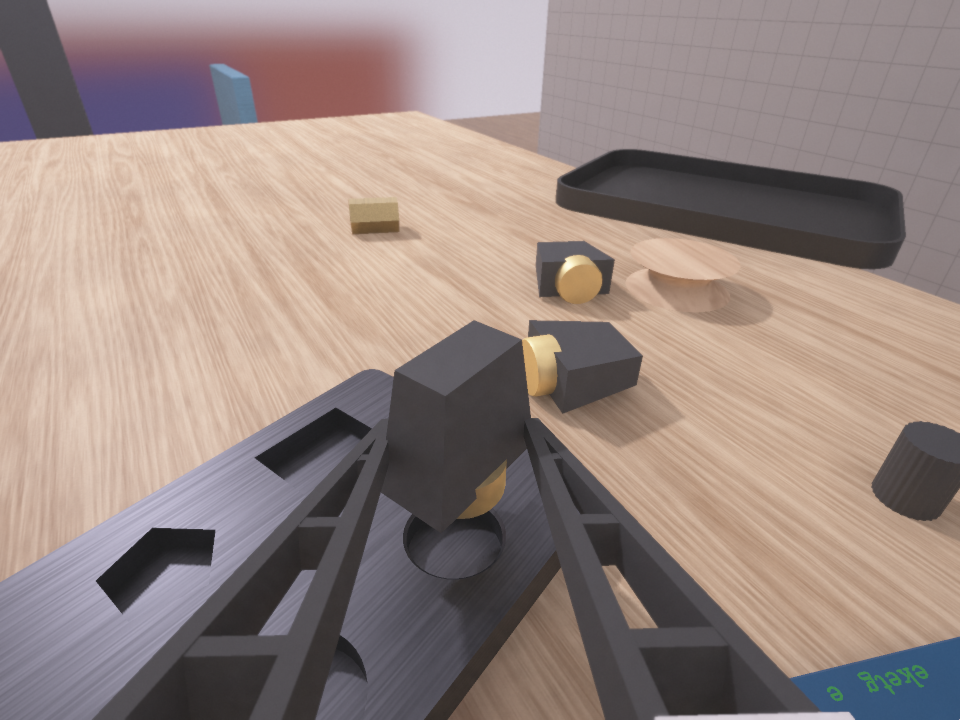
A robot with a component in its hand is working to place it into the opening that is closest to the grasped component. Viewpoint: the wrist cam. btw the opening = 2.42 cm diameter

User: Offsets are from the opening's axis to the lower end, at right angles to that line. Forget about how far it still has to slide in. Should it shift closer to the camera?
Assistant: Yes

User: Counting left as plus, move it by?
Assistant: 1.6 mm

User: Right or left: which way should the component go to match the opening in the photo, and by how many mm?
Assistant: Left, 1.6 mm

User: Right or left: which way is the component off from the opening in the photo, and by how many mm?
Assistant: Right, 1.6 mm
